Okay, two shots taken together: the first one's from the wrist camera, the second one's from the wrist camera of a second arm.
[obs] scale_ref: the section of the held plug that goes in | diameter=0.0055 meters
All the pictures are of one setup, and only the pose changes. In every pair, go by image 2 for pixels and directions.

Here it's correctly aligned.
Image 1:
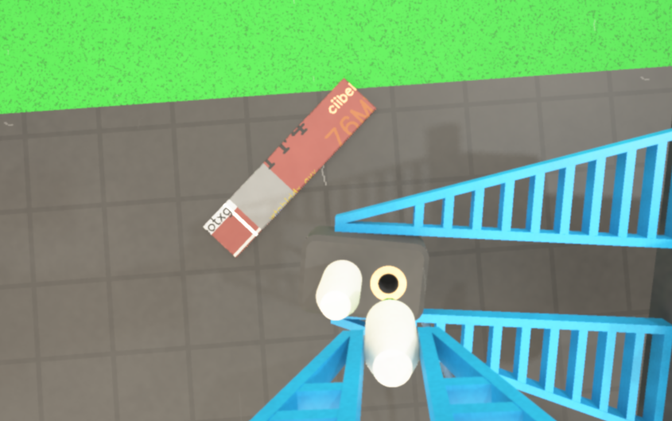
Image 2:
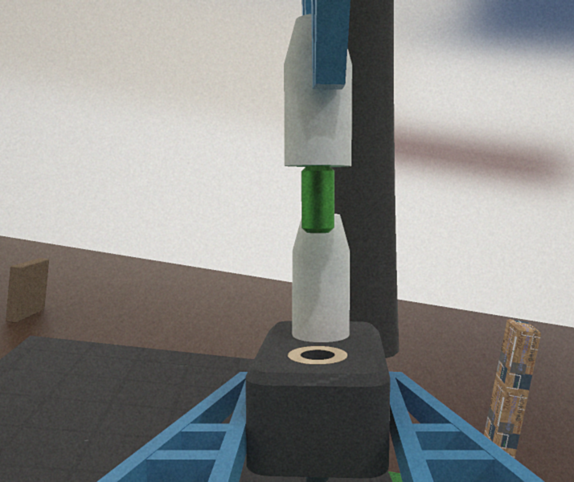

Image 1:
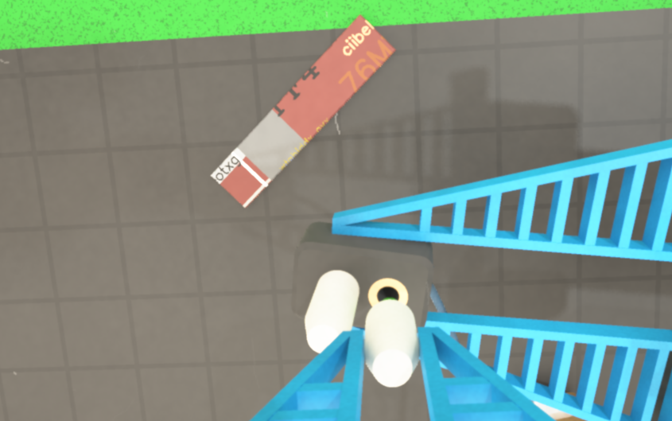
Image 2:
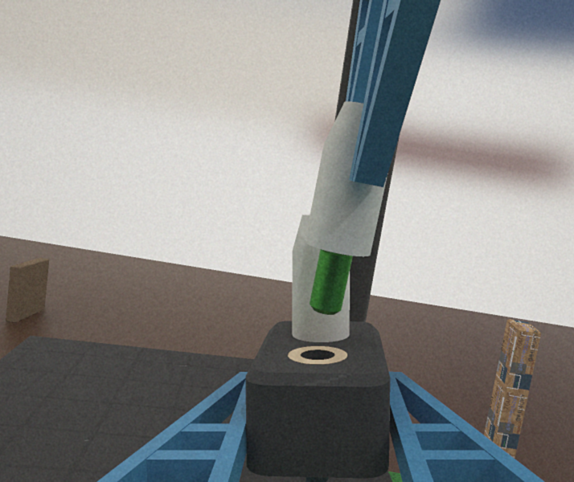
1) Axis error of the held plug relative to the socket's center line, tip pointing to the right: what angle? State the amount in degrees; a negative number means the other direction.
-11

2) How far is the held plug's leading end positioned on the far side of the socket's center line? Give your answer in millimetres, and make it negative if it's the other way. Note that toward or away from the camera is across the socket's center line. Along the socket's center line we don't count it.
-1

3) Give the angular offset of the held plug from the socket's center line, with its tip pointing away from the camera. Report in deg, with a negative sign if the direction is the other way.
3

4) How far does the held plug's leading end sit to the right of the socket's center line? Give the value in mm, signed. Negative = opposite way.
1

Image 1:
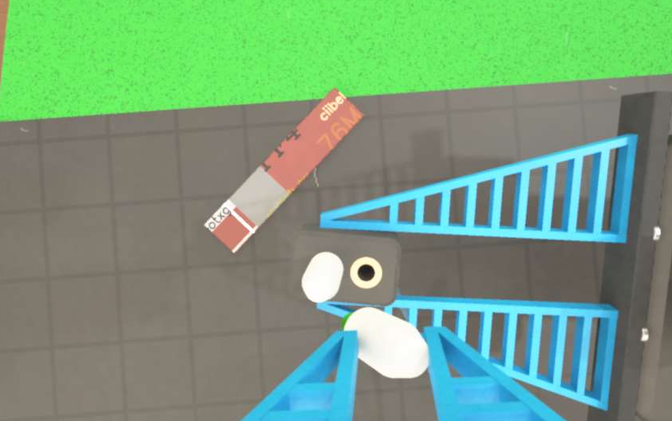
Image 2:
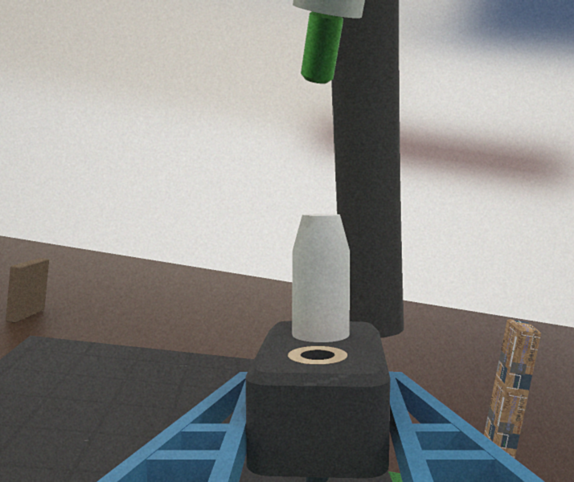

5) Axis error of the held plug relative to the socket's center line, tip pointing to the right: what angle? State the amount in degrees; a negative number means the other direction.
-9

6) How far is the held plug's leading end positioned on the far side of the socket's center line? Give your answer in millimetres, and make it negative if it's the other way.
2

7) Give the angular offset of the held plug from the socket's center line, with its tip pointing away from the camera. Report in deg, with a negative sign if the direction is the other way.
22

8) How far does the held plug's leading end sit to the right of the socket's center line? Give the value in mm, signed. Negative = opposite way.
0
